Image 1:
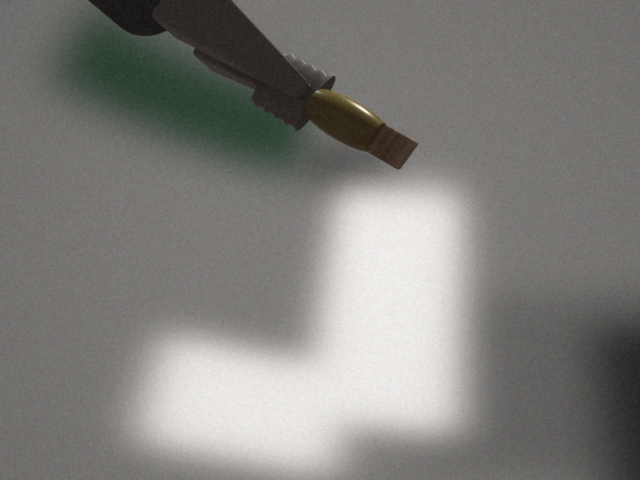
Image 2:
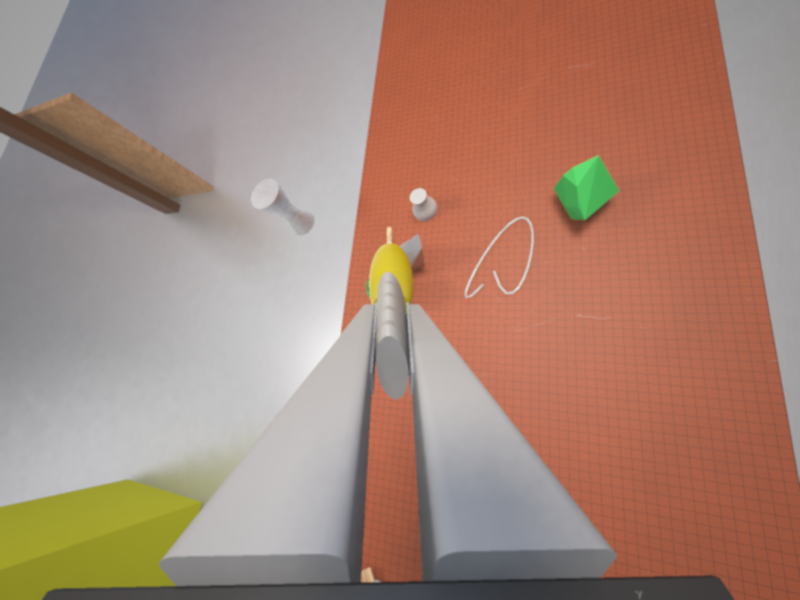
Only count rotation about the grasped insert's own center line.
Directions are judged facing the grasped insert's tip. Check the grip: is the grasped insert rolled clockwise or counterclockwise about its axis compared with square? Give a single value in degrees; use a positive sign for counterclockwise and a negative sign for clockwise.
-5
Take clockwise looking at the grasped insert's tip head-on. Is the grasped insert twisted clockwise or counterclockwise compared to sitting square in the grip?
clockwise
